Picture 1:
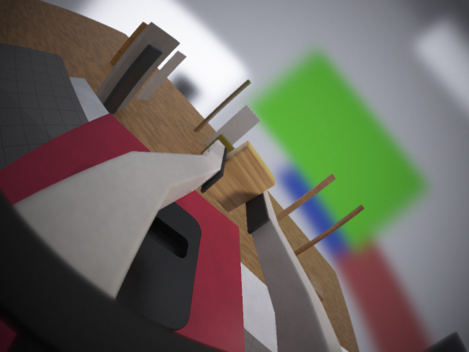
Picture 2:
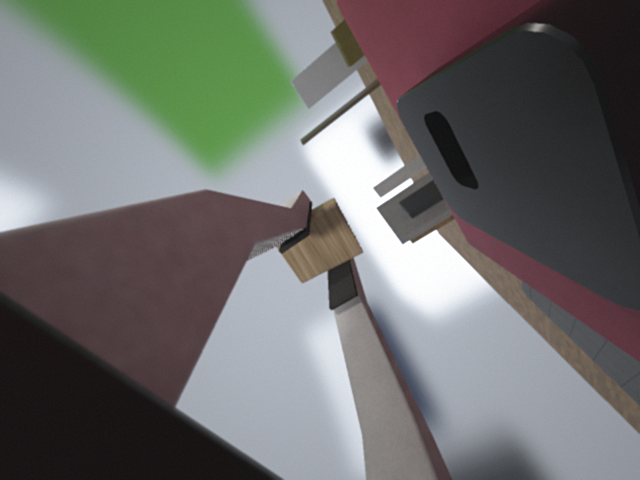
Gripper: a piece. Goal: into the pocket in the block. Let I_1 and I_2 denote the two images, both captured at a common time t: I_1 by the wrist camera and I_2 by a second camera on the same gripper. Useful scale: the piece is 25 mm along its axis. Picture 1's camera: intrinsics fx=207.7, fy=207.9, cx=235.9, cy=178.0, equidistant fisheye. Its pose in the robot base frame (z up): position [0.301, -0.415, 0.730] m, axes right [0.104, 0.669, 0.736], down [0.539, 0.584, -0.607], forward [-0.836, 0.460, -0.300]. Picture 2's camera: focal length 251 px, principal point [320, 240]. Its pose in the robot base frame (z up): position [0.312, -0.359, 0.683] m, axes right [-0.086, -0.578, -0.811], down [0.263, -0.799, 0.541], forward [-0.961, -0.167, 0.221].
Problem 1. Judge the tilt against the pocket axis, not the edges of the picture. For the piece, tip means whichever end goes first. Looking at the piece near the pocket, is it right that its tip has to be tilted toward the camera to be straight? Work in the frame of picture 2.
Yes
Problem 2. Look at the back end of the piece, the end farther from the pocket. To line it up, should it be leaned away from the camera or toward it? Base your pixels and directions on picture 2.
Away
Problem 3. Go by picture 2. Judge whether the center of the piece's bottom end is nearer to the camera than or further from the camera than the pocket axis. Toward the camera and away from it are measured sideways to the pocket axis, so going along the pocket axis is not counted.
Further
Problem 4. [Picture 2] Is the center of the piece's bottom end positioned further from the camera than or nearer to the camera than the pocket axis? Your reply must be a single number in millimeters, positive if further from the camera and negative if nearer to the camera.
1.9
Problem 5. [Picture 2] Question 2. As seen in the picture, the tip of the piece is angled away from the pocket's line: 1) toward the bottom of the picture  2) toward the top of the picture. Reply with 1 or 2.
1
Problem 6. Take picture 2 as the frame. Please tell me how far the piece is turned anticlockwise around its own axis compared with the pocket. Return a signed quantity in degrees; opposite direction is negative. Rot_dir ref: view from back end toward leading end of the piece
-3
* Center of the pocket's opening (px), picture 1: [168, 237]
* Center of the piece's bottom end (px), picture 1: [215, 192]
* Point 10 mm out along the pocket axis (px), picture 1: [179, 228]
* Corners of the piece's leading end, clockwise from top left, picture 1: [203, 171], [229, 202], [228, 212], [199, 180]
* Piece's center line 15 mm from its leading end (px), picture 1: [243, 174]
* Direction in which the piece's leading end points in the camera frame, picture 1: [-0.81, 0.52, 0.29]
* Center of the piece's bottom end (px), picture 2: [349, 224]
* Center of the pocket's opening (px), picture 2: [450, 151]
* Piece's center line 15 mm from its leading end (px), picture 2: [311, 244]
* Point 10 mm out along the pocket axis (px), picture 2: [420, 171]
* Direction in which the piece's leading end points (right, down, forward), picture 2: [0.87, -0.46, -0.16]
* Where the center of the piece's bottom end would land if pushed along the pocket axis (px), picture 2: [451, 157]
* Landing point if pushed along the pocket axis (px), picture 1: [166, 233]
